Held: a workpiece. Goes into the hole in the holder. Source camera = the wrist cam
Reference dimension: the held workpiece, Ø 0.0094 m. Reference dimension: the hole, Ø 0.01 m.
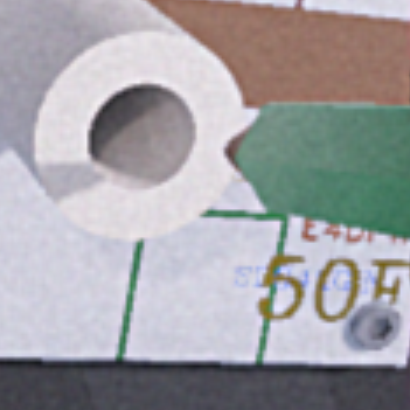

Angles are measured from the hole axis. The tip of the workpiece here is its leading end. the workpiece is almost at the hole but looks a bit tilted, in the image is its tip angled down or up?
its tip is angled down.
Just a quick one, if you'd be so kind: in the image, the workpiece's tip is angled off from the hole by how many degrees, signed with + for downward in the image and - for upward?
+16°
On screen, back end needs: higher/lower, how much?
Lower, 16°
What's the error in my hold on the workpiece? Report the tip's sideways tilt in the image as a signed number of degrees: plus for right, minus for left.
3°
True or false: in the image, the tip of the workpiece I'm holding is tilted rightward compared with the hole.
True
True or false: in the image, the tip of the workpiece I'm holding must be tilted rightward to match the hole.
False
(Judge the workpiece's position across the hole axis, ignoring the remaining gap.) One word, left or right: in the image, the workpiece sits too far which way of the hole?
right
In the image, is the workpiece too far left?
No
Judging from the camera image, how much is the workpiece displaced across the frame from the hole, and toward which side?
5.5 mm toward the right
